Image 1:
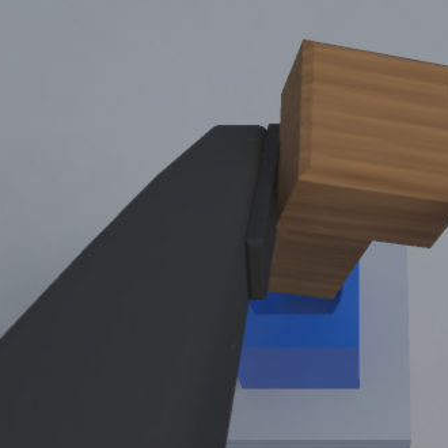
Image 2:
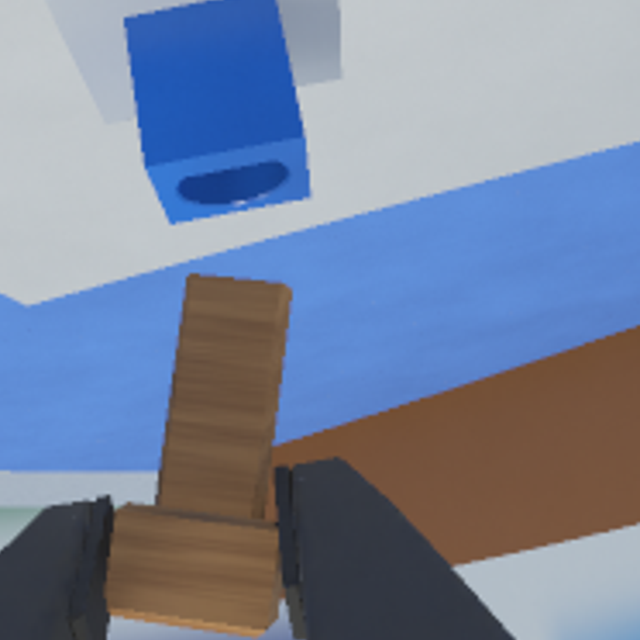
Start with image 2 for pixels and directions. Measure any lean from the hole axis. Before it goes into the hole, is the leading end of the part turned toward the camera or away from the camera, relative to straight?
toward
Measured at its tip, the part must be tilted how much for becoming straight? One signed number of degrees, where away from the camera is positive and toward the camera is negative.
+4°
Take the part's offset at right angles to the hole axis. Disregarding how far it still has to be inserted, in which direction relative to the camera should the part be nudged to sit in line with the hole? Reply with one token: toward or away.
away
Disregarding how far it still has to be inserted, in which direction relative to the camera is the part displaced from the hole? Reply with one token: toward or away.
toward
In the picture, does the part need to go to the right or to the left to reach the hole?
It needs to go to the right.
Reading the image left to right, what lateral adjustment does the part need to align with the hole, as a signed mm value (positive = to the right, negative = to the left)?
+1.3 mm
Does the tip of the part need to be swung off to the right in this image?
No.
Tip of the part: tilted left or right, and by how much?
Right by 17°
